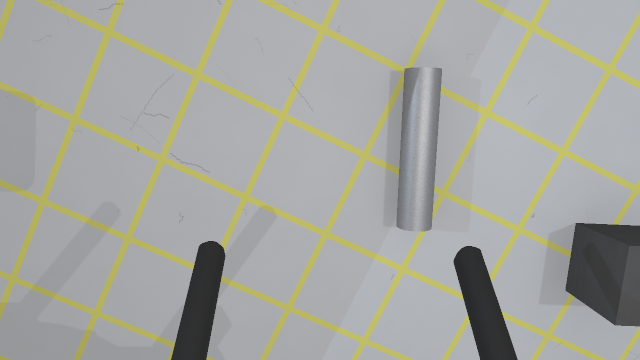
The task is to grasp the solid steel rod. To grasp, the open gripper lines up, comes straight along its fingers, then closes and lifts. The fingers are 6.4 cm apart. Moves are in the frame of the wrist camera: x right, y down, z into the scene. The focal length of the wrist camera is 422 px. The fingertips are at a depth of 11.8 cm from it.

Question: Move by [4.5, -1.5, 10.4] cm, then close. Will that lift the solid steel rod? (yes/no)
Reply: yes
